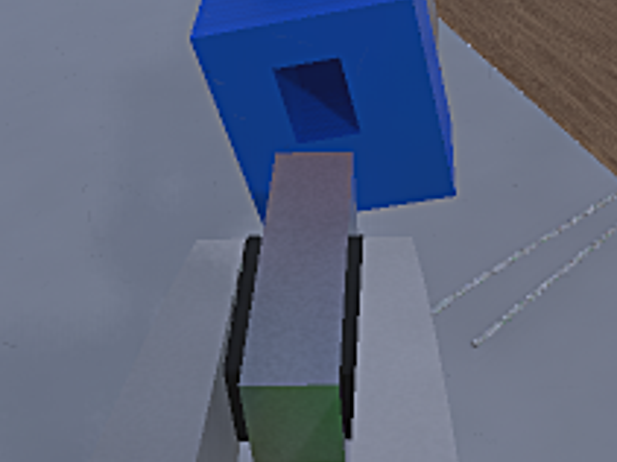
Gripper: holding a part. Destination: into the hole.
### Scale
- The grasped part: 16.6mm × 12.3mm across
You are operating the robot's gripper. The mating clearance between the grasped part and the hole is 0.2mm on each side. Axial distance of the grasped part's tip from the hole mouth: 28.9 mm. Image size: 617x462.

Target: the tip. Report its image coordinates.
(318, 193)
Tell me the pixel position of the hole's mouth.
(317, 102)
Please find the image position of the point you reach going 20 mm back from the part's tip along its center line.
(309, 276)
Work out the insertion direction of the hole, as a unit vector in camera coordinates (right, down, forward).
[-0.01, -0.67, 0.75]
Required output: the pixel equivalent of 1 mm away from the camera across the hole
4.5
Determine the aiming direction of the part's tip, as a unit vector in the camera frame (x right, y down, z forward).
[-0.01, -0.67, 0.75]
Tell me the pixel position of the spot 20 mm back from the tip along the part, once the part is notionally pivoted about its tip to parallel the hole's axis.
(309, 276)
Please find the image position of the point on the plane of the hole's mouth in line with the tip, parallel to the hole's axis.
(327, 97)
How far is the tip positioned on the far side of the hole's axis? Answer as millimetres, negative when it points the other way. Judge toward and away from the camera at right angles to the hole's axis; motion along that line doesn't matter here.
-1
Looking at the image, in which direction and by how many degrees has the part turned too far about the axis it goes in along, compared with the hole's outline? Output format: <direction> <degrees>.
clockwise 11
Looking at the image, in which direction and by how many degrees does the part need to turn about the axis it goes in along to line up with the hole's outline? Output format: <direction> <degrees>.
counterclockwise 11
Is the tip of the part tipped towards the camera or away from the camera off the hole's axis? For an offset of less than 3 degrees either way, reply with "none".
none
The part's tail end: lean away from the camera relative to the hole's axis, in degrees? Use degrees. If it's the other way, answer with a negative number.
0
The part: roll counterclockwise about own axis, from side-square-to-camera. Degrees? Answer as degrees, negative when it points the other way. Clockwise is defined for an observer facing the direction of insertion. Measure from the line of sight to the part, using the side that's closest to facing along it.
8
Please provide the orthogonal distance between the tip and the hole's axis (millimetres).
2
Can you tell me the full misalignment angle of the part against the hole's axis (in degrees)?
0
